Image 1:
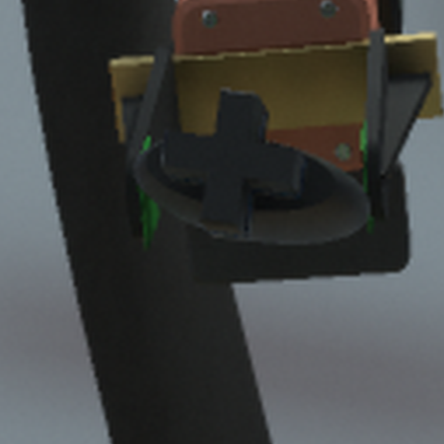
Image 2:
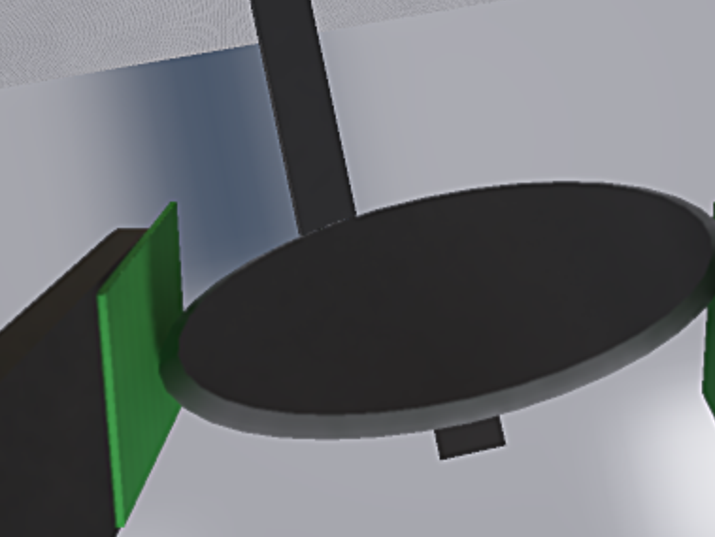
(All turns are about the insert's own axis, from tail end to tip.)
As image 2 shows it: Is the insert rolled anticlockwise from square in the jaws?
Yes
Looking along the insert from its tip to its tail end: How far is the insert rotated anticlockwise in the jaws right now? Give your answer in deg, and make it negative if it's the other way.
-12.5
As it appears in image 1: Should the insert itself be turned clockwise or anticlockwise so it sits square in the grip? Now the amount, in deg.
Anticlockwise, 12.5°
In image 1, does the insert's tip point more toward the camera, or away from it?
Toward
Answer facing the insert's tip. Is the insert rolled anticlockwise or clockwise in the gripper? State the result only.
Clockwise
